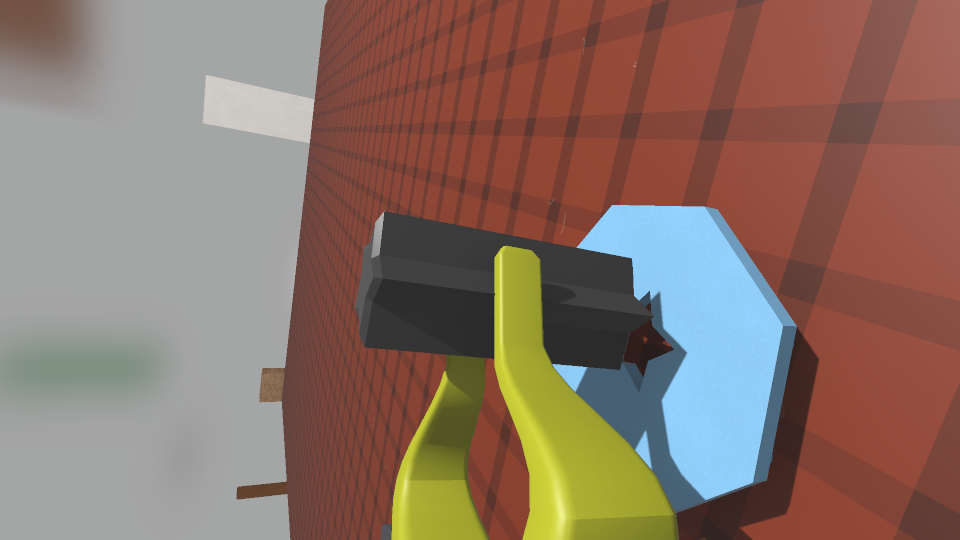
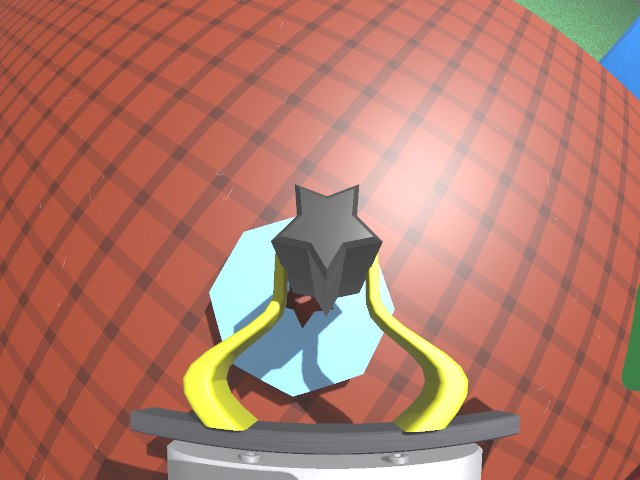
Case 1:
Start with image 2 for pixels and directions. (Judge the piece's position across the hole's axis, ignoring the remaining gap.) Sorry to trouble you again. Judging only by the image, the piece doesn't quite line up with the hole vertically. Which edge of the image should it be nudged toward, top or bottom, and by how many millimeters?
Bottom, 4.0 mm

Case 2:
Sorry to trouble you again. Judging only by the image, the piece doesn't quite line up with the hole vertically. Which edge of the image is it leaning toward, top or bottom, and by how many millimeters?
Top, 4.0 mm

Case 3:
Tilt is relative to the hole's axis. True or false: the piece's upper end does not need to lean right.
false

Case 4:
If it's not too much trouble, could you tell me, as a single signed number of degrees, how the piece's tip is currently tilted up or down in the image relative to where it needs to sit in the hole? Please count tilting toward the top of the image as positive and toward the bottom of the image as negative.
-5°

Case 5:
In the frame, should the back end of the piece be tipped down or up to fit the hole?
down

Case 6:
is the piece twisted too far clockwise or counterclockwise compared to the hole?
counterclockwise

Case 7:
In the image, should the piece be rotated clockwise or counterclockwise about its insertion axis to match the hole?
clockwise

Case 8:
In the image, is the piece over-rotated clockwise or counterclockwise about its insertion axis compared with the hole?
counterclockwise

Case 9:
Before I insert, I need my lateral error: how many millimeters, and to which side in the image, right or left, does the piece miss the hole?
8.2 mm, right

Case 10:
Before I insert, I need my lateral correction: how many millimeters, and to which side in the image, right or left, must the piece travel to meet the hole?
8.2 mm, left

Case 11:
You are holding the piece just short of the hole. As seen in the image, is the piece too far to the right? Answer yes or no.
Yes
